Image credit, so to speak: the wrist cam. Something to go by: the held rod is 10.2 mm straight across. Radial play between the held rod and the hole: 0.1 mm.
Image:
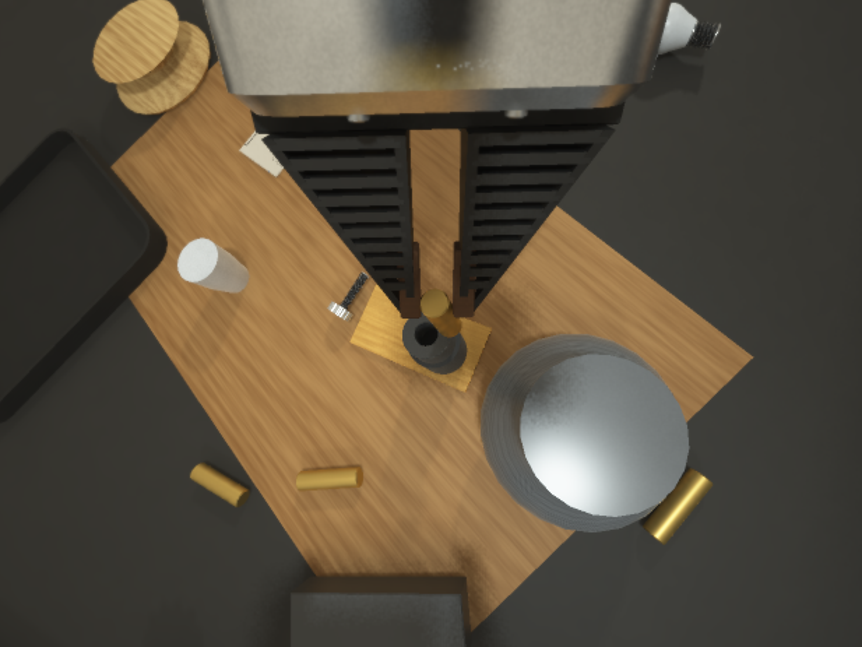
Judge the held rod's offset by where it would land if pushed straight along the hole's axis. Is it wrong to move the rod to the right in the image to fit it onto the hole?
Yes

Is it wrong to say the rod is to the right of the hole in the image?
No

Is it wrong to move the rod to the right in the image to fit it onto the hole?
Yes

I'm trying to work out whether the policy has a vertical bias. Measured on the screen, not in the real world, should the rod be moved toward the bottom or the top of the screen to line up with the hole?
Bottom

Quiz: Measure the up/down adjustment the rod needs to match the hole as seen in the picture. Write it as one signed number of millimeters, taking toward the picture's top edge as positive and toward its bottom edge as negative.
-2 mm

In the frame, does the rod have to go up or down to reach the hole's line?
It has to go down in the frame.
